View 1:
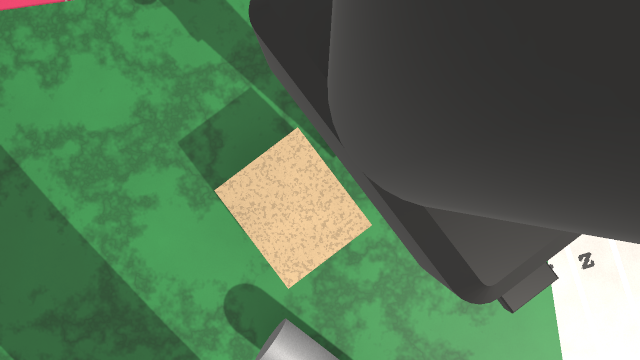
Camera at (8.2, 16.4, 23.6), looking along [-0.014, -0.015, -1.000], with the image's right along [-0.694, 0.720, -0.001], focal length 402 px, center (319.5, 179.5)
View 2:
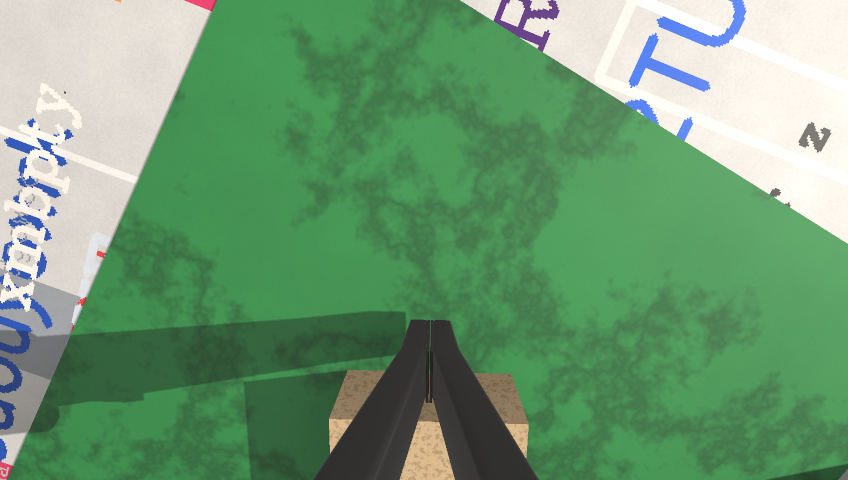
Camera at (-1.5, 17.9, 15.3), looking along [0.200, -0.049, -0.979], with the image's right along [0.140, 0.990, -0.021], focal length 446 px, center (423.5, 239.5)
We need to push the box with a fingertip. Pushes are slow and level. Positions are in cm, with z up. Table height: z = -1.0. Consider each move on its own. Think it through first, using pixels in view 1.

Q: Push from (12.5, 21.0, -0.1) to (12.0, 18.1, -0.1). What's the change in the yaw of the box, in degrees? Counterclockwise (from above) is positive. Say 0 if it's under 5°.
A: Center of mass: (295, 206)
Path: (326, 295) to (296, 255)
Looking along the push, its line passes 1.8 cm left of the center of mass.
Pushing on the left turns it clockwise.
Answer: -8

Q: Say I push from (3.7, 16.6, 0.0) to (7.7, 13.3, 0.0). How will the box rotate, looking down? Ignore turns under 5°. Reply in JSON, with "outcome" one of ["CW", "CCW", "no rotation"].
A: Center of mass: (295, 206)
Path: (375, 134) to (286, 145)
Looking along the push, its line passes 3.6 cm right of the center of mass.
Pushing on the right turns it counterclockwise.
Answer: {"outcome": "CCW"}

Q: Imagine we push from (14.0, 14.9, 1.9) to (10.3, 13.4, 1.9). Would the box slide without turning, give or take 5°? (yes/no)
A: Center of mass: (295, 206)
Path: (224, 246) to (252, 178)
Looking along the push, its line passes 2.6 cm left of the center of mass.
Pushing on the left turns it clockwise.
Answer: no
